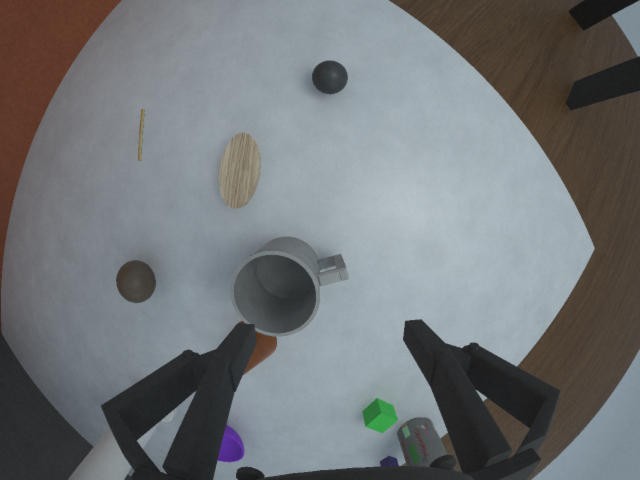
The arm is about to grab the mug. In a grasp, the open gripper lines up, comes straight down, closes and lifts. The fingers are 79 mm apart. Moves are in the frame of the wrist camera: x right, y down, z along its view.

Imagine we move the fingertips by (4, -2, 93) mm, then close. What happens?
The fingers miss it, and close on air.

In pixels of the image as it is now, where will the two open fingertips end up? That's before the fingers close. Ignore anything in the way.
(285, 295) and (375, 293)

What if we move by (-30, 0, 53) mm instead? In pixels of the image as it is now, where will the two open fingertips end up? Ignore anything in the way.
(233, 307) and (340, 308)

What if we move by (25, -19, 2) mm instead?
(301, 300) and (445, 293)

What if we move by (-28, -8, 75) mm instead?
(243, 291) and (340, 291)

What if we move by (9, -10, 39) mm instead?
(281, 300) and (399, 297)
